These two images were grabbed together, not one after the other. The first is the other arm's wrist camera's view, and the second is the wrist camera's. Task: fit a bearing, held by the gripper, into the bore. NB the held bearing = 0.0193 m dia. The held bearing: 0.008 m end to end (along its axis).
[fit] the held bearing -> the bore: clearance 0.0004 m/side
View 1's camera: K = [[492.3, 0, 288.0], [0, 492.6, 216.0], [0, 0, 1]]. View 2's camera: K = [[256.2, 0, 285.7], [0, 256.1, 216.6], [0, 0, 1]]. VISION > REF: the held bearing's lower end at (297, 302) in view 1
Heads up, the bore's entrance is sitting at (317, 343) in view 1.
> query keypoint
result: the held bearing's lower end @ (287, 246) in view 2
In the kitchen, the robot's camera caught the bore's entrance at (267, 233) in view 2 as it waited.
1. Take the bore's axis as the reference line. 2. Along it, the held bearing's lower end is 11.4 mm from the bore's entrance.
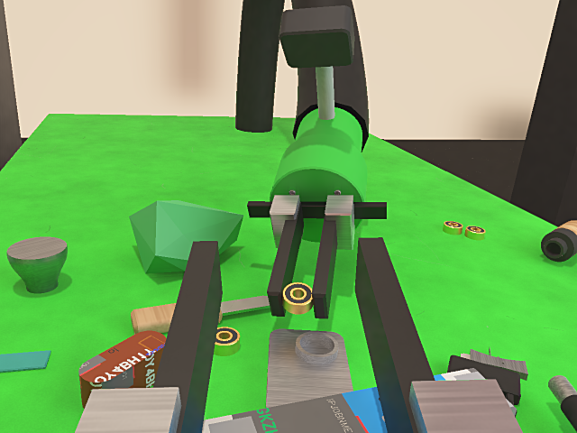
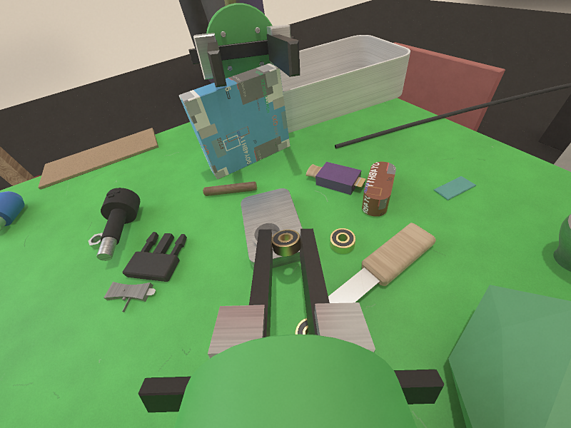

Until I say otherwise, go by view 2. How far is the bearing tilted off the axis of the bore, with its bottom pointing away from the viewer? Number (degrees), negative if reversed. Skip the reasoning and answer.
-17
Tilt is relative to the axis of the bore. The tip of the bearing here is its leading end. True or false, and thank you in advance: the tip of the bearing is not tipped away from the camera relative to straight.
True
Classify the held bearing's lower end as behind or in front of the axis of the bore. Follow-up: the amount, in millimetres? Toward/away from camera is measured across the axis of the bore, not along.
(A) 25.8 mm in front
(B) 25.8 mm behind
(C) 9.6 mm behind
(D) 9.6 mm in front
A
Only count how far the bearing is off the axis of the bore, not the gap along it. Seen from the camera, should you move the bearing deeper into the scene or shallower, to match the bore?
Deeper
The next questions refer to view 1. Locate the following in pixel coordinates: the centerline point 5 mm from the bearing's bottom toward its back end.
(298, 296)
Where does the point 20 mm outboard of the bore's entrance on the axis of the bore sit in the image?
(320, 314)
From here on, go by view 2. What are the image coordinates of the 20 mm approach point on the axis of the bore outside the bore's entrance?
(262, 215)
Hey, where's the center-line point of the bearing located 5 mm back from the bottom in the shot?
(286, 241)
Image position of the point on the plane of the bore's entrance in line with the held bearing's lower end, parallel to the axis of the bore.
(289, 256)
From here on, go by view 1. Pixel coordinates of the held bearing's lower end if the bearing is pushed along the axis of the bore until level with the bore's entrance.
(296, 318)
